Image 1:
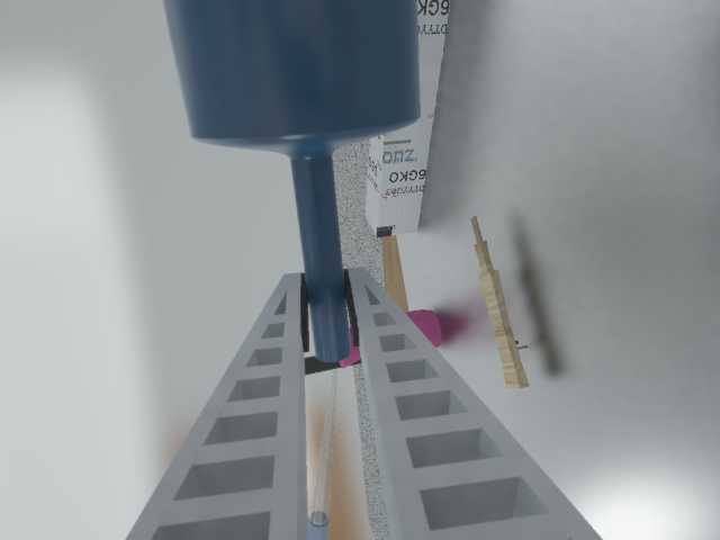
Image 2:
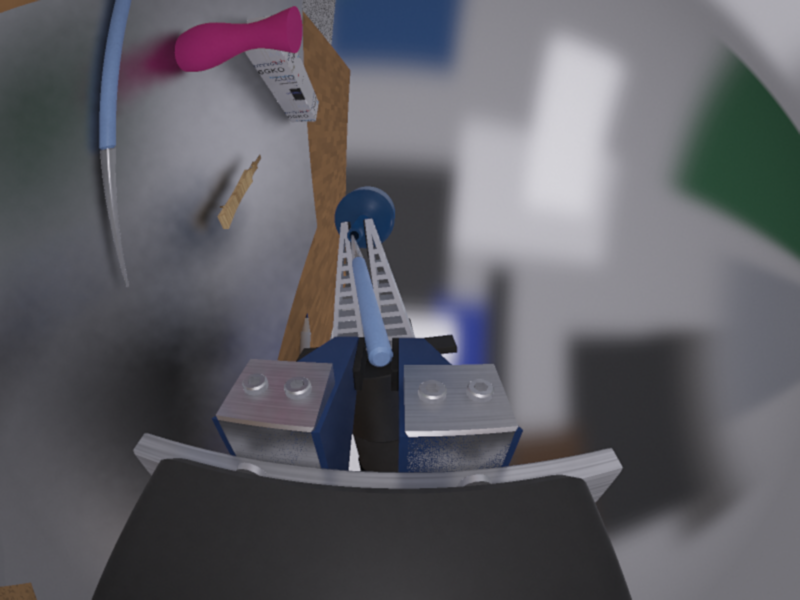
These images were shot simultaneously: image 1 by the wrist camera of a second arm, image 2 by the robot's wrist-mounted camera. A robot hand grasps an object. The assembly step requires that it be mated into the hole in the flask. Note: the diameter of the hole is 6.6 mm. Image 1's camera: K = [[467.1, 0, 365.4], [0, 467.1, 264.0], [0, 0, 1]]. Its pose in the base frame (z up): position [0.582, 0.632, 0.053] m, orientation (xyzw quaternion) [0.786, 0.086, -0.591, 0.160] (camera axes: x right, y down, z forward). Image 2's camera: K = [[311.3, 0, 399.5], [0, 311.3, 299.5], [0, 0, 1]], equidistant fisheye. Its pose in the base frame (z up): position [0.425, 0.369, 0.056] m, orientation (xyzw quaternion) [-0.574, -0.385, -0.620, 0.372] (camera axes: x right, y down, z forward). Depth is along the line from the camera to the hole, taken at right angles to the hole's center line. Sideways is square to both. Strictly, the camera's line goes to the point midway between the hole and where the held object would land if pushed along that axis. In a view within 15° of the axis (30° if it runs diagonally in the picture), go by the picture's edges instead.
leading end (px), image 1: (335, 371)
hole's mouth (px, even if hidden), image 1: (333, 352)
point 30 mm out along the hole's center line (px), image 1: (343, 440)
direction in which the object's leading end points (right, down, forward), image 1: [0.12, -0.95, -0.30]
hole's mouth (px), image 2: (354, 235)
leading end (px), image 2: (352, 236)
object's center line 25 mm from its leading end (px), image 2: (354, 247)
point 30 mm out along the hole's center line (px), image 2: (346, 248)
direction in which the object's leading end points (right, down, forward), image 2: [-0.20, -0.44, 0.88]
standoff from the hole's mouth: 7.0 mm
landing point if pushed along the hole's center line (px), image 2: (354, 233)
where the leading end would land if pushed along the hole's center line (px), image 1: (332, 349)
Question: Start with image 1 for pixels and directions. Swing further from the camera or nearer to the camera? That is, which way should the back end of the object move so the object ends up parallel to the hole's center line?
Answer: further
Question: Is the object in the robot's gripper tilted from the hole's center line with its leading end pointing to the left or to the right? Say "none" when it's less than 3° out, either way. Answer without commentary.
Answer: right
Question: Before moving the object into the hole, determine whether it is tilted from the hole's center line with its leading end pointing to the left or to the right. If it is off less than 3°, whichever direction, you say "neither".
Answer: right
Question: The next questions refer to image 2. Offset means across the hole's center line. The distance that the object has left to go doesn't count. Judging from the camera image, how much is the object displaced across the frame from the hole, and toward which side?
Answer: 0.9 mm toward the left
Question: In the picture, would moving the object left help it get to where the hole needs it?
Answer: No
